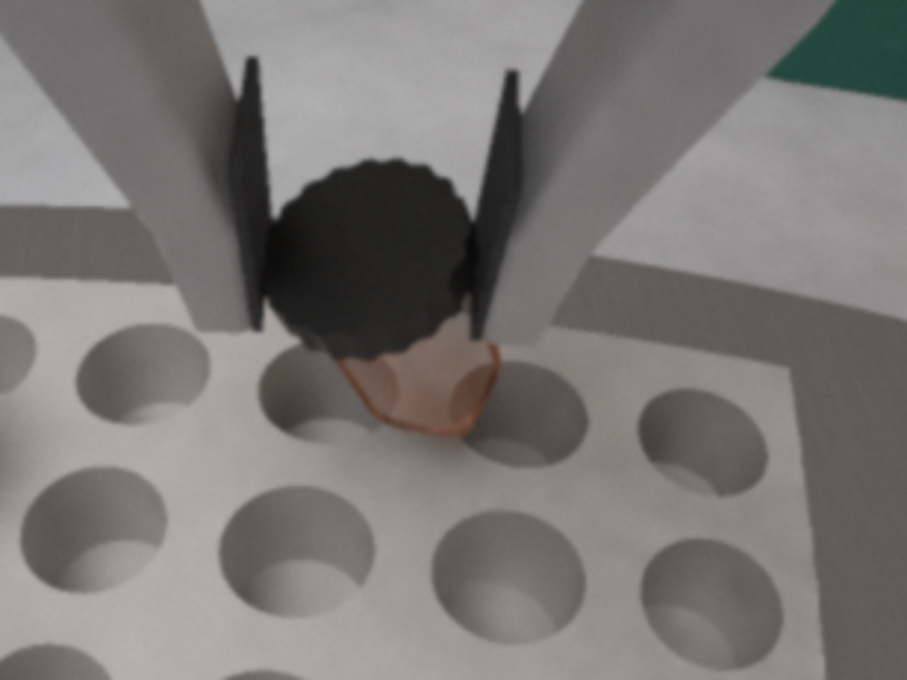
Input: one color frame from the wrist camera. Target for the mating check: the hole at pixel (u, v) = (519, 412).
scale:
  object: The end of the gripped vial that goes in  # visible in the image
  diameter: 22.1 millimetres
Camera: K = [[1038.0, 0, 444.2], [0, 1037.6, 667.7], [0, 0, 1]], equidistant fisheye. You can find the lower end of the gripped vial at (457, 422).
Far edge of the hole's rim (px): (528, 362)
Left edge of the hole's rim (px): (450, 398)
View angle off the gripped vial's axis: 29 degrees
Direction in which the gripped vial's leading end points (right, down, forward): [0.24, 0.22, 0.95]
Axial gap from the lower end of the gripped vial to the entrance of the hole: 3.5 mm
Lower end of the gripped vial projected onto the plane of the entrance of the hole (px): (455, 436)
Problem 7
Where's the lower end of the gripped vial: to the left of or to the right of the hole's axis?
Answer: Left
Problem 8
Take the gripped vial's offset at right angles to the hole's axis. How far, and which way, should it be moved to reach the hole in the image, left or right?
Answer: 9.8 mm right
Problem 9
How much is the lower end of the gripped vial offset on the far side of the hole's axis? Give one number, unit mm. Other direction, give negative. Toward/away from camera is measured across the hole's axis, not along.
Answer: -8.1
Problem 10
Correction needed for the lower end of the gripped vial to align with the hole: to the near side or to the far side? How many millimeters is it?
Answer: 8.1 mm to the far side
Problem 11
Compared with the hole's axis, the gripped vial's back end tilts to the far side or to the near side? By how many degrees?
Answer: 16 degrees to the near side
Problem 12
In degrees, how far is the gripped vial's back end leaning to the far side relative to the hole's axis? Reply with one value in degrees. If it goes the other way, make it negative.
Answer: -16
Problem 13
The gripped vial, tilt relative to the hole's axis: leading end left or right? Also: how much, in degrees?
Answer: 16 degrees right
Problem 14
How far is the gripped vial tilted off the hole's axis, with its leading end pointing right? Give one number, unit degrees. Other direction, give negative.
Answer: 16
